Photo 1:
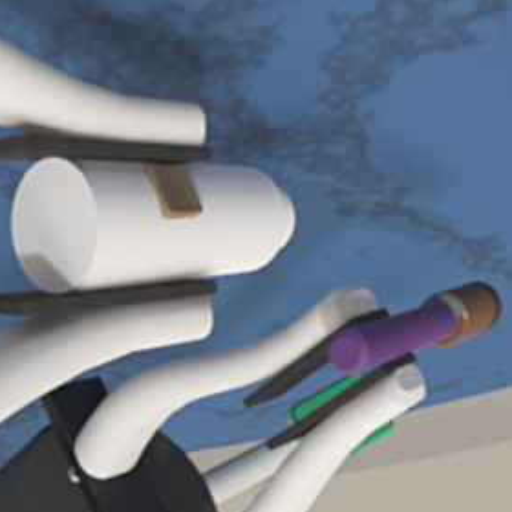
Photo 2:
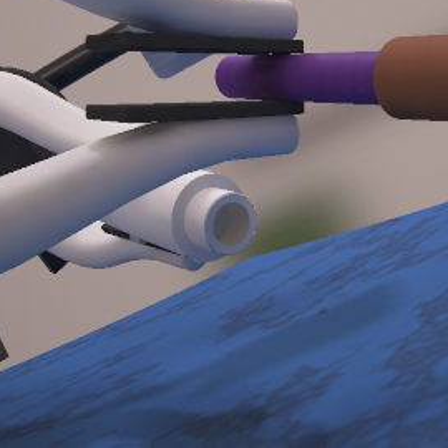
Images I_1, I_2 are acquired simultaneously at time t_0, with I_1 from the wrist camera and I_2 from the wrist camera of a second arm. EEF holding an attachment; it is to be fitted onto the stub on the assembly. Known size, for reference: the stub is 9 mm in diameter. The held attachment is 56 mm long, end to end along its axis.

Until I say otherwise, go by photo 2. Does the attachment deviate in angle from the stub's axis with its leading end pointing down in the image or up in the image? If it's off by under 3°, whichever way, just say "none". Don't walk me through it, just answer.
none
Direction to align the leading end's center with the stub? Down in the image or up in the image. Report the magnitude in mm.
Up, 31 mm
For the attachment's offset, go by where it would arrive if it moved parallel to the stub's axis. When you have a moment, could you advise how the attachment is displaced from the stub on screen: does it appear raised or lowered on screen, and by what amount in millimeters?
Lowered, 31 mm
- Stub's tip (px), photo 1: (345, 353)
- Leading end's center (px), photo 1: (266, 217)
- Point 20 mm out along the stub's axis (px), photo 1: (287, 372)
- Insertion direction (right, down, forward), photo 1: [0.60, 0.05, 0.80]
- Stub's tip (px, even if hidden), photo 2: (229, 76)
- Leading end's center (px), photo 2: (231, 224)
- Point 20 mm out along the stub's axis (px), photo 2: (179, 76)
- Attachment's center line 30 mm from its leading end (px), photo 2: (161, 203)
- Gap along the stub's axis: 1 mm
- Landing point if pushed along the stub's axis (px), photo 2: (233, 224)
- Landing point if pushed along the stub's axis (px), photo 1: (267, 217)
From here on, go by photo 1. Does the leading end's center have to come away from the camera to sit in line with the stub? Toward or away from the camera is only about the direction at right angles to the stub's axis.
No
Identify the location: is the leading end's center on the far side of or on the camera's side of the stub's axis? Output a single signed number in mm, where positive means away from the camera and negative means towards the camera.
13
